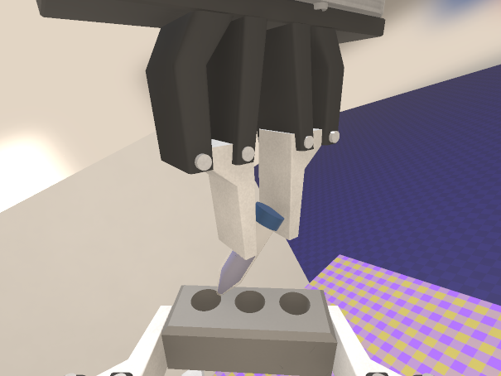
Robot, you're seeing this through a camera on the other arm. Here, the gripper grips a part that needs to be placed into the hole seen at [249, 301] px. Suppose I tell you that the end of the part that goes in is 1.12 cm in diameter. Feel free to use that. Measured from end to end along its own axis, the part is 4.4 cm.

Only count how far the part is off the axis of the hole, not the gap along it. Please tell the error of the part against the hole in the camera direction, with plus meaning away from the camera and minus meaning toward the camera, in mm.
+4.8 mm
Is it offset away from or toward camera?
Away
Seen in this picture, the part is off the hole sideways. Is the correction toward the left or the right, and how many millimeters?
Toward the right, 13.2 mm
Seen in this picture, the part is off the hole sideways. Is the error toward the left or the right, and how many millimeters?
Toward the left, 13.2 mm
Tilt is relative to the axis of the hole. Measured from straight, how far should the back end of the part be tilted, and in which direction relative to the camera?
8°, toward the camera
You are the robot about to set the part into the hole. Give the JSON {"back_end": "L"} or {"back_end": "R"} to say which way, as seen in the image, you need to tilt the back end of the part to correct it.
{"back_end": "L"}
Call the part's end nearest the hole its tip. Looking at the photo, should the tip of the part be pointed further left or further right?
It should be pointed further right.
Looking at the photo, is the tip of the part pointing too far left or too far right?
It's pointing too far left.
